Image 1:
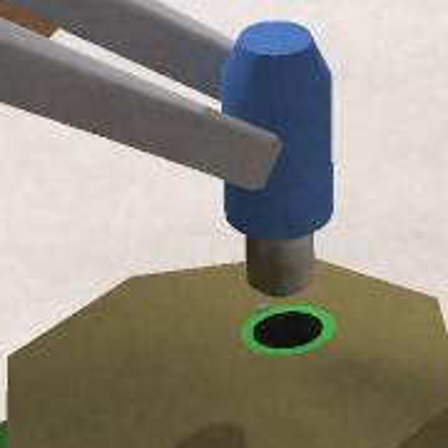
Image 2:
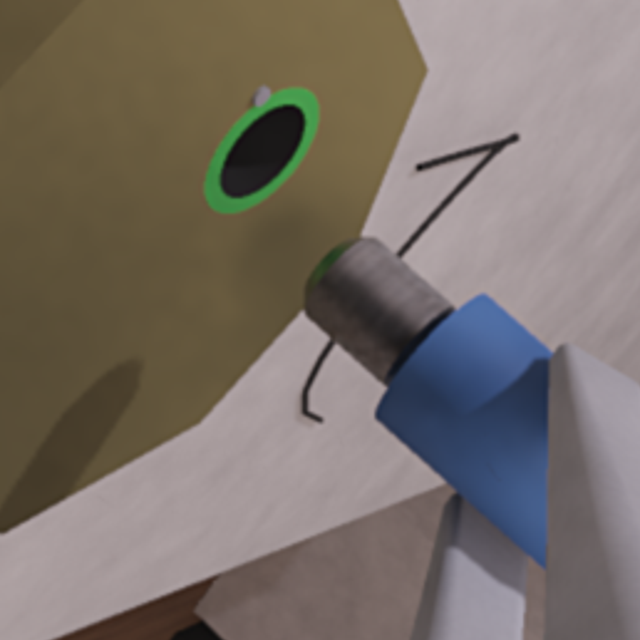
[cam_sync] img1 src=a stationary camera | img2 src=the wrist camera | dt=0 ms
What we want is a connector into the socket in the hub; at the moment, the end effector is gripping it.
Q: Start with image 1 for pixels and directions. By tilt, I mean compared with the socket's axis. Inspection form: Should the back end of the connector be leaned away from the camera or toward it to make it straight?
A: The back end should be leaned 4° away from the camera.
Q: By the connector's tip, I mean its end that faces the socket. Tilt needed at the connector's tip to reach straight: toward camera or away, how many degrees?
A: Toward, 4°
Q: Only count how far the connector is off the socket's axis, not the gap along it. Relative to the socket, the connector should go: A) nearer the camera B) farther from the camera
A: B
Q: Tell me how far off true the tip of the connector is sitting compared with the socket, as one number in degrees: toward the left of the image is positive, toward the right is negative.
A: 4°
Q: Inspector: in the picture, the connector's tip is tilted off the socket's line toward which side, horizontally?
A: Left
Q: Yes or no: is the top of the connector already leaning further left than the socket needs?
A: no
